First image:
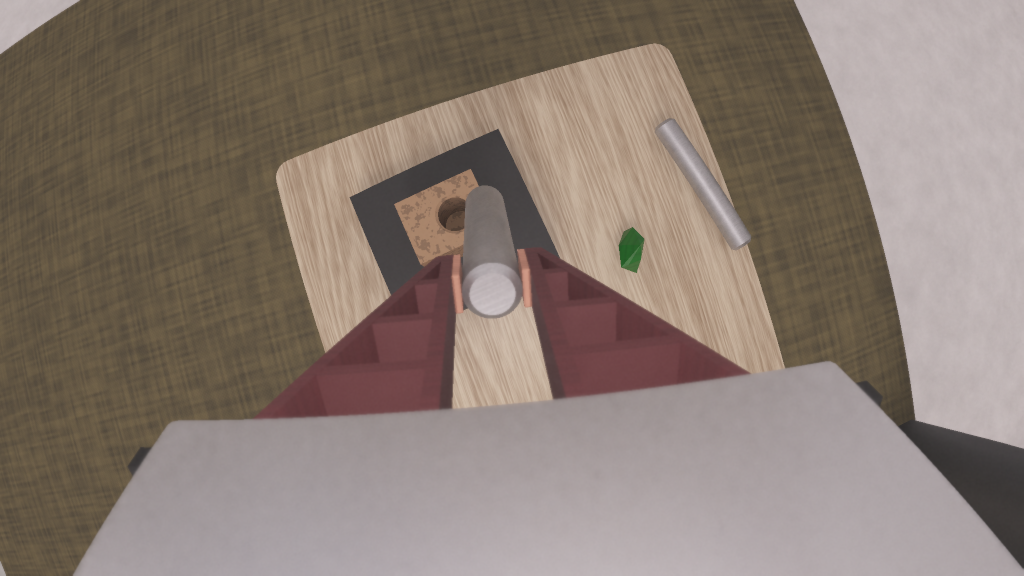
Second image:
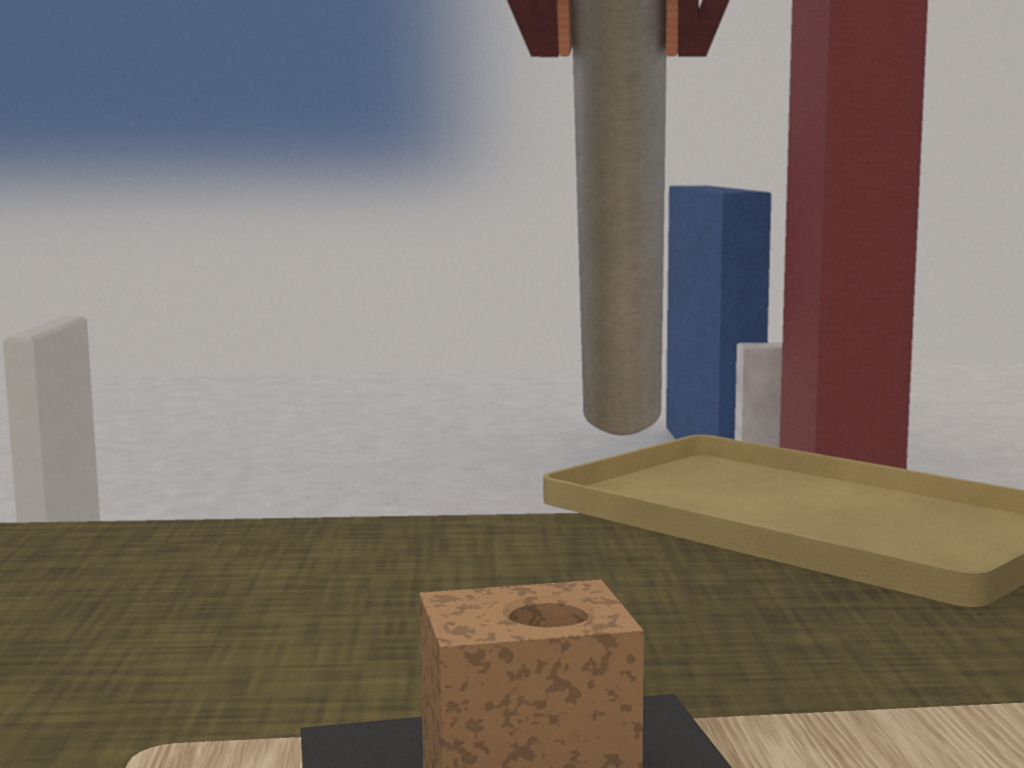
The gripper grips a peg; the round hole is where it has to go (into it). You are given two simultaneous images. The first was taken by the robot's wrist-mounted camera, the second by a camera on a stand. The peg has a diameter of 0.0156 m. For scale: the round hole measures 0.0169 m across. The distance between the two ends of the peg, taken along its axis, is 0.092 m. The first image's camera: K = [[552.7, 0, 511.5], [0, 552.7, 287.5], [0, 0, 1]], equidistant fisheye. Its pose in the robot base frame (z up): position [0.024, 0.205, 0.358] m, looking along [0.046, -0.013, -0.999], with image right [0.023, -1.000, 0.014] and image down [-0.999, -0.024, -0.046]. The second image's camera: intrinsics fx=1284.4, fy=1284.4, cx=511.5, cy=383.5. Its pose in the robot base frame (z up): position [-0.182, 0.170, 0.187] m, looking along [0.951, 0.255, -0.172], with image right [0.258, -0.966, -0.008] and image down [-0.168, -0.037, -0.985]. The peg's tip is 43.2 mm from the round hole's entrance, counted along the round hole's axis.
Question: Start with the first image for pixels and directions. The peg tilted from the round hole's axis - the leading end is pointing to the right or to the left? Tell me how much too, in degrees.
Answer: Left, 3°

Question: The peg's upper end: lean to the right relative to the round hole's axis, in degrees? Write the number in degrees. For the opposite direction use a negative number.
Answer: 3

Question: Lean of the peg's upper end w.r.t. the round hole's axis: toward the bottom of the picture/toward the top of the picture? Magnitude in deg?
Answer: Down, 26°

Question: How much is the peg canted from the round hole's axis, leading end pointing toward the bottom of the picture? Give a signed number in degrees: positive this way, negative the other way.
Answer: -26

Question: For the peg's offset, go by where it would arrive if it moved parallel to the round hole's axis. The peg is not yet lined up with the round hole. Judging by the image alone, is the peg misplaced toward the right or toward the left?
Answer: Toward the right

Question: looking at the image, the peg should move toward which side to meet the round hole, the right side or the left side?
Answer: the left side

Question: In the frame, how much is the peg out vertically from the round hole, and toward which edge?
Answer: 3.5 mm, toward the bottom edge

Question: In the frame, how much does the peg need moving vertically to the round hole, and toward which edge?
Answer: 3.5 mm, toward the top edge

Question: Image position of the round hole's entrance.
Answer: (454, 213)

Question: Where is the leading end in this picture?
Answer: (484, 202)

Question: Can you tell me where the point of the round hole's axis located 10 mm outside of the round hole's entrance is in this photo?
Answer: (453, 209)

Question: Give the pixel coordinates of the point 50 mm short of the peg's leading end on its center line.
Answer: (487, 241)

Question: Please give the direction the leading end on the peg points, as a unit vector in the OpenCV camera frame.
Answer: [-0.07, -0.39, 0.92]

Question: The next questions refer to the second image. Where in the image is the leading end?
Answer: (622, 417)

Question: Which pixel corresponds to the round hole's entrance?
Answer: (548, 610)

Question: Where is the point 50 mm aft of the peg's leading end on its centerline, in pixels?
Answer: (620, 195)

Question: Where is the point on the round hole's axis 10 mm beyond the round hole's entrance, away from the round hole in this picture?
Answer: (548, 565)

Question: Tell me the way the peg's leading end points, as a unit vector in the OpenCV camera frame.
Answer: [0.06, 0.81, 0.59]

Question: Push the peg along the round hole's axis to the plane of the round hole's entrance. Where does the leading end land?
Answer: (620, 622)

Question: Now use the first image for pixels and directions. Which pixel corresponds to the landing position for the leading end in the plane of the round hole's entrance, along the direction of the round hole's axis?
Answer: (487, 220)
